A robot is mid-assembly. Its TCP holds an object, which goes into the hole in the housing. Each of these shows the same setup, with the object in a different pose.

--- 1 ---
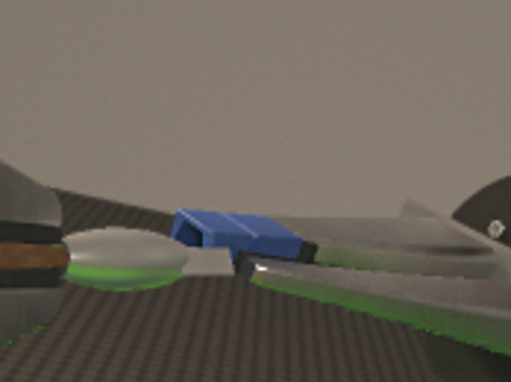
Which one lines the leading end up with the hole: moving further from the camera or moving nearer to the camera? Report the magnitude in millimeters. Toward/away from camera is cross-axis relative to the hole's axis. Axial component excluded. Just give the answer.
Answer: 10.1 mm further

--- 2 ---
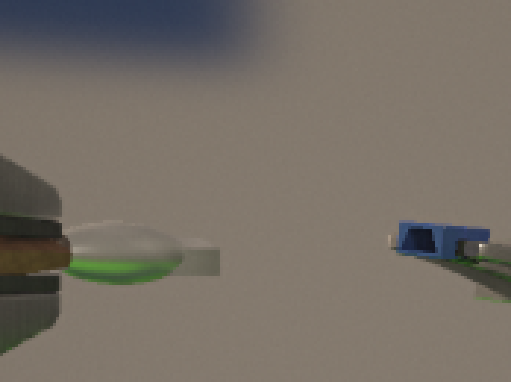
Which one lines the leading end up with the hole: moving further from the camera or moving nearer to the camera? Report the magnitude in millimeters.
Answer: 0.2 mm nearer

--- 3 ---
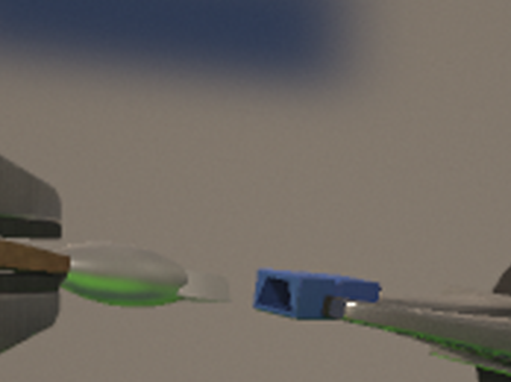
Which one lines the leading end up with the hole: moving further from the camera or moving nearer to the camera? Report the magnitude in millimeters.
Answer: 0.4 mm nearer

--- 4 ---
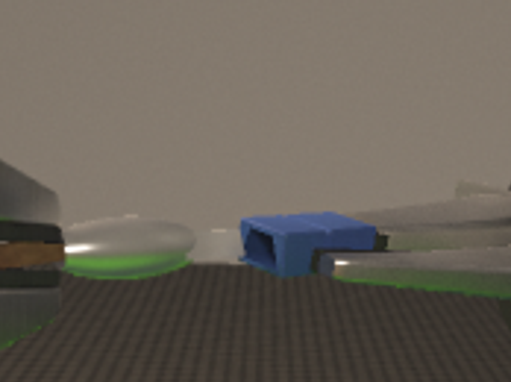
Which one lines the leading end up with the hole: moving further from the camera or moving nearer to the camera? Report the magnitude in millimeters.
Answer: 3.3 mm nearer

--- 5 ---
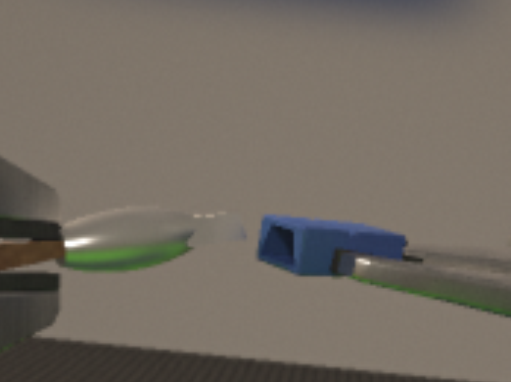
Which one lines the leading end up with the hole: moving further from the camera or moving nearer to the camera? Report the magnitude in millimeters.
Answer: 11.4 mm nearer

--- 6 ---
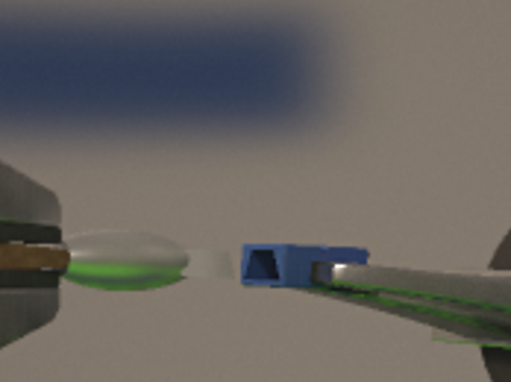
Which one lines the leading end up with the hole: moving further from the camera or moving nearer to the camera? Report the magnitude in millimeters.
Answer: 0.1 mm further

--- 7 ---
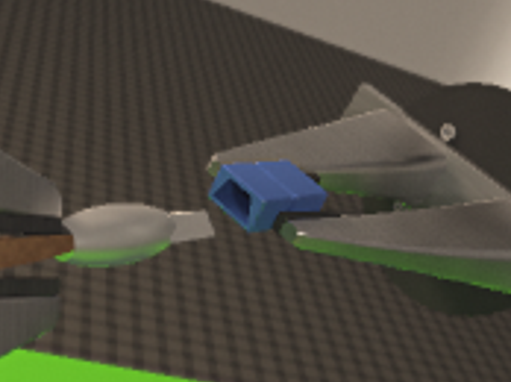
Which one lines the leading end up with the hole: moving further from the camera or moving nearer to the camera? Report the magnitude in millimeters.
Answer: 2.6 mm further
